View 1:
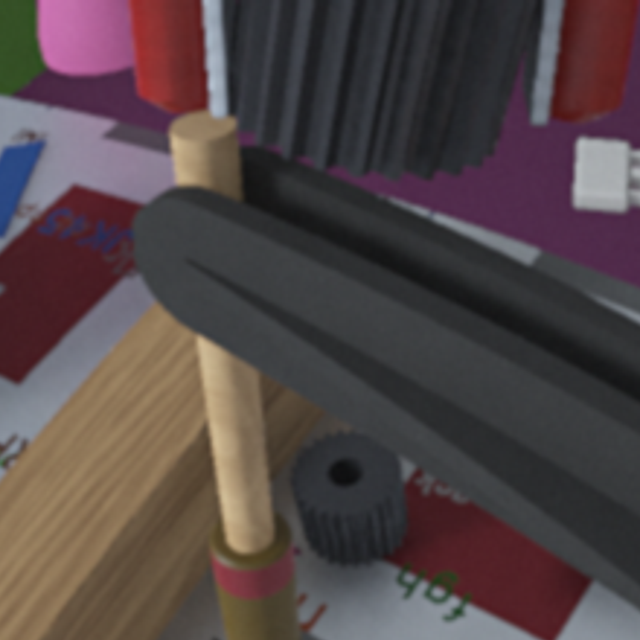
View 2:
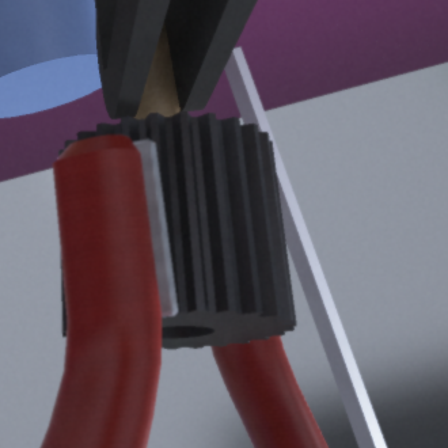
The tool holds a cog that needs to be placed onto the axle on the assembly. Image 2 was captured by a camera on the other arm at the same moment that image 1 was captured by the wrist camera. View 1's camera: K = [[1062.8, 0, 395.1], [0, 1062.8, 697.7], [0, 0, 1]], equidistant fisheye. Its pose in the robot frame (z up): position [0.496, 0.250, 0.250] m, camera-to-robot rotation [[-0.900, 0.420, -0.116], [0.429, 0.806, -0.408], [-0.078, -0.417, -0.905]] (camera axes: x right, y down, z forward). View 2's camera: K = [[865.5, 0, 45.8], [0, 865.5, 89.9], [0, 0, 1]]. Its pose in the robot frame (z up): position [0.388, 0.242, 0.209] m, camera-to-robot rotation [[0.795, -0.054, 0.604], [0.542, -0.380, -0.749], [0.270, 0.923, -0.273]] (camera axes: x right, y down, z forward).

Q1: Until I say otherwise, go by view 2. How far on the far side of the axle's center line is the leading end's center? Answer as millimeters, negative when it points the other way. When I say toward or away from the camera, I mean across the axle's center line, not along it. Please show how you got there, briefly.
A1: View 2: leading end at (163, 153), axle at (162, 151)
View 1: leading end at (363, 114), axle at (203, 125)
Let g be the gap along the axis, d the offset away from view 2's camera, and s the offset to the right in view 2
s ≈ 0.1 mm
In view 2 it looks 0.3 mm out along the axis: 0.98 g + 0.22 d = 0.3
In view 1 it looks 15.4 mm across the axis (right is positive): -0.85 d - 0.52 s = 15.4
Solving: g = 4.4 mm, d = -18.2 mm
Answer: -18.2
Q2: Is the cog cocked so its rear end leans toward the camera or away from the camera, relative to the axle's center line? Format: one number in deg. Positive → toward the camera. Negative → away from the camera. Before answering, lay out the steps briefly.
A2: If it were straight, the cog would be seen about 77° from end-on
It's seen about 70° from end-on
Its rear end leans 77 - 70 = 7° toward the camera, so its leading end points away from the camera
Answer: 7
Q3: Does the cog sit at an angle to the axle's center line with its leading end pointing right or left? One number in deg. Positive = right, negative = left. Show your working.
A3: Leading end at (163, 153)
20 mm back along its center line: (176, 315)
If it were straight, that would be at (190, 316)
The difference has a component of 14.2 px left
At about 8.58 px/mm, that's 14.2 / 8.58 = 1.7 mm
Its rear end leans asin(1.7 / 20) = 5° that way, so its leading end points right
Answer: 5
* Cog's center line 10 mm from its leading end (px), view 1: (381, 23)
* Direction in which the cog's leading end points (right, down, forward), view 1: [-0.18, 0.54, 0.82]
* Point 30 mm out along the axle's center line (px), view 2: (197, 363)
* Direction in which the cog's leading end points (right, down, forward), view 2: [-0.01, -0.91, 0.42]
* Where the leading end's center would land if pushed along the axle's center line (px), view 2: (158, 120)
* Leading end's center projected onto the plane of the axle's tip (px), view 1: (362, 152)
